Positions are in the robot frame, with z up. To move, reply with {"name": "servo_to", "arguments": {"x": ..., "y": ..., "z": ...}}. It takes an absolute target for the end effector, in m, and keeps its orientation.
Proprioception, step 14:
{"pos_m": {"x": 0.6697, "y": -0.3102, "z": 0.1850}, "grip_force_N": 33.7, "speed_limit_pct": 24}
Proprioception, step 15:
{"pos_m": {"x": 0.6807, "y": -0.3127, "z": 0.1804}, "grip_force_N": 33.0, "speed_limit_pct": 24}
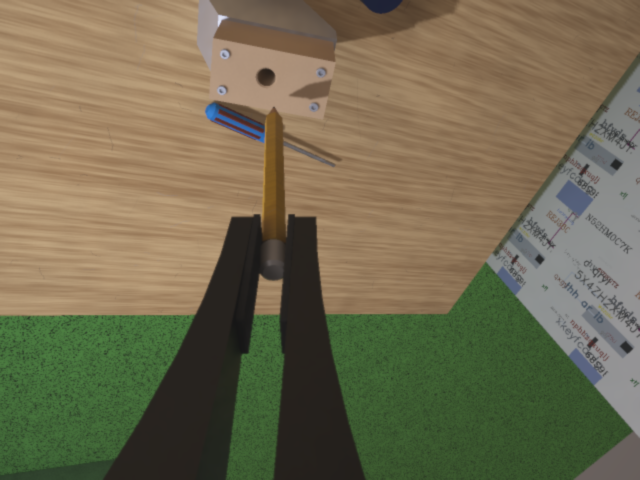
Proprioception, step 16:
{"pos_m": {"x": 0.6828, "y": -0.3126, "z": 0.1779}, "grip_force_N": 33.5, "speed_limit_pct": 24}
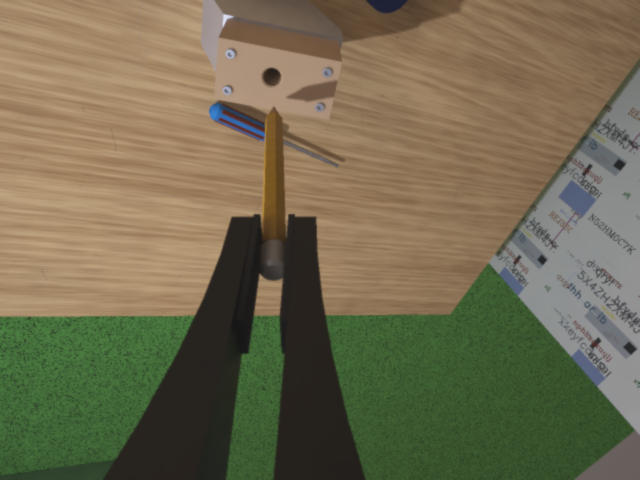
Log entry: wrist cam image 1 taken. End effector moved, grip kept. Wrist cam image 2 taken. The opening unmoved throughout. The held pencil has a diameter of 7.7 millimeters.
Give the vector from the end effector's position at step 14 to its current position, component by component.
{"x": 0.0131, "y": -0.0024, "z": -0.0071}

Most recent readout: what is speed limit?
24%
